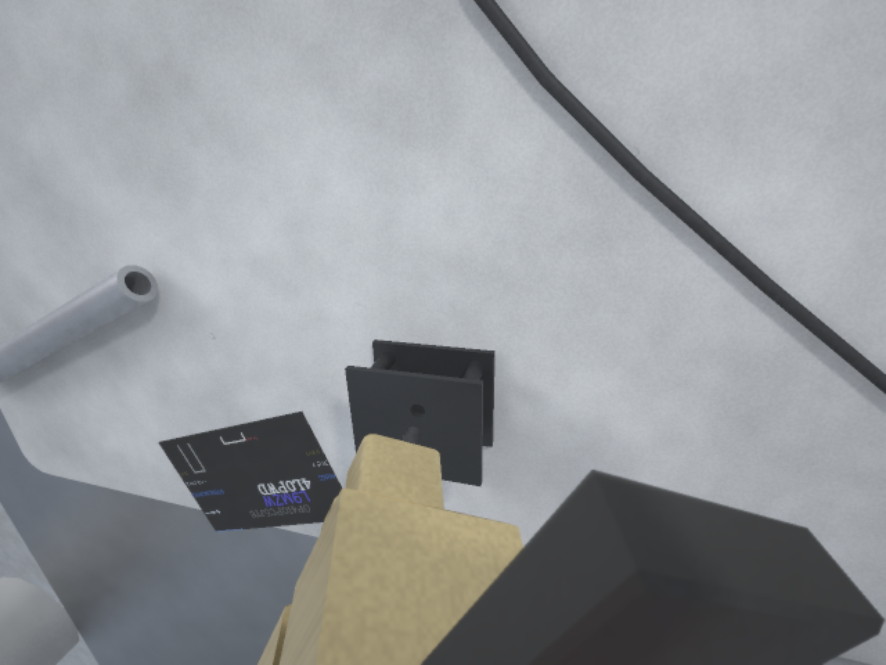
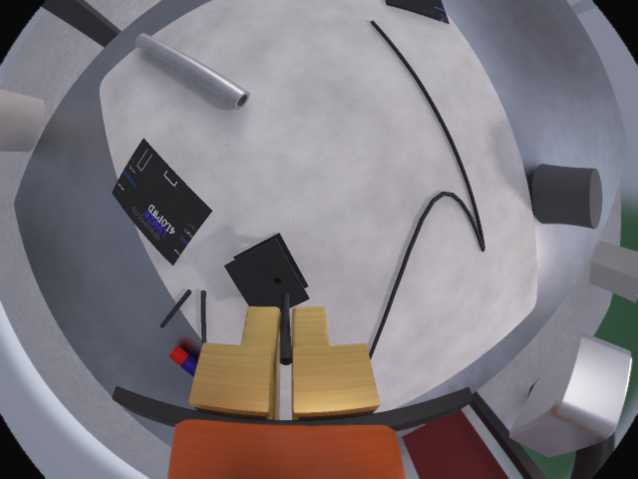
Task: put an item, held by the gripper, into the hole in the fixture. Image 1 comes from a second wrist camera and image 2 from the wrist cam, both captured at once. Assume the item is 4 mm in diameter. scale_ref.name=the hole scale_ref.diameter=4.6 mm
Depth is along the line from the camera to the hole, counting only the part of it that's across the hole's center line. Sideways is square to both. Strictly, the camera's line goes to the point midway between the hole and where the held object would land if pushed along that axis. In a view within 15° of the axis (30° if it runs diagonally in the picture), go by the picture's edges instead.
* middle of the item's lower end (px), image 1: (414, 433)
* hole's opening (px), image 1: (417, 410)
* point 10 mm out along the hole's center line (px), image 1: (405, 430)
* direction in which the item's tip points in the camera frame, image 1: [0.25, -0.34, 0.91]
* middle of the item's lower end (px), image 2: (285, 295)
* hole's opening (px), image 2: (277, 281)
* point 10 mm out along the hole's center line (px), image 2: (275, 287)
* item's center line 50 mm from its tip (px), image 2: (285, 359)
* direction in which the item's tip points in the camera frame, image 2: [-0.14, -0.19, 0.97]
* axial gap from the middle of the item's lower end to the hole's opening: 16 mm
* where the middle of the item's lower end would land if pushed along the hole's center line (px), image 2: (286, 284)
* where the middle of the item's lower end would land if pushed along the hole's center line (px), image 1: (431, 401)

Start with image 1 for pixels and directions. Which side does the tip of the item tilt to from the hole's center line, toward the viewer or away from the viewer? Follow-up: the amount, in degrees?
Can't tell exactly from this view: somewhere between 13.0° toward and 16.0° away. A closer look or another angle would help.

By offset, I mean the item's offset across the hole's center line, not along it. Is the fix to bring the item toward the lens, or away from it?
Away from the lens, 6 mm.
